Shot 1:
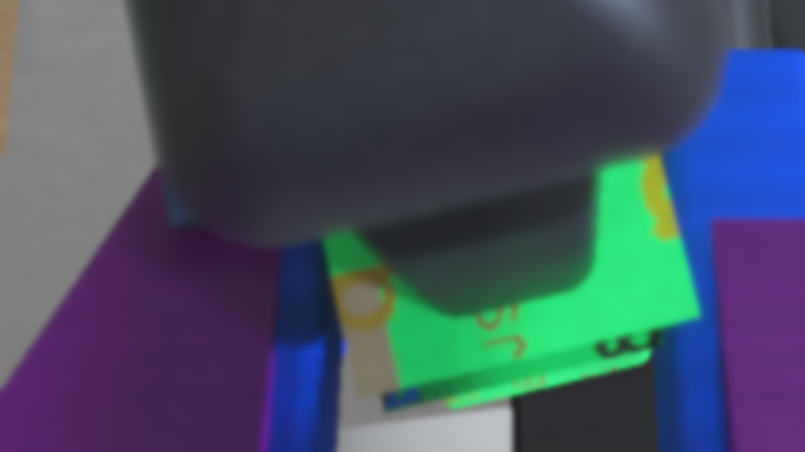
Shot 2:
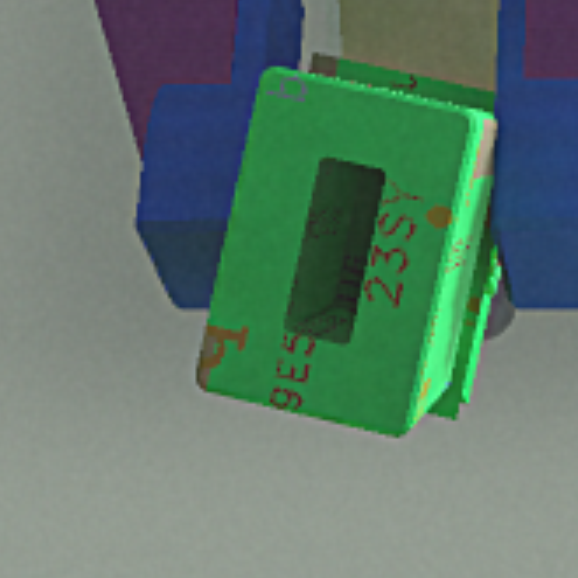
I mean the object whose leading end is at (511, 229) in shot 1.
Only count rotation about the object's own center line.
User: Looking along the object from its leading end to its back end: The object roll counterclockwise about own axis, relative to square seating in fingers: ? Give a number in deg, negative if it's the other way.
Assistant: -13.2
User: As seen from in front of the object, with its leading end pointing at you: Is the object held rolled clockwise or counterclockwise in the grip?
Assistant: Clockwise
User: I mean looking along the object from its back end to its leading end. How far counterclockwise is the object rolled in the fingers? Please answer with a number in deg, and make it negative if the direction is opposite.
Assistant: 13.2
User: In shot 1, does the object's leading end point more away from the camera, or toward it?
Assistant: Away
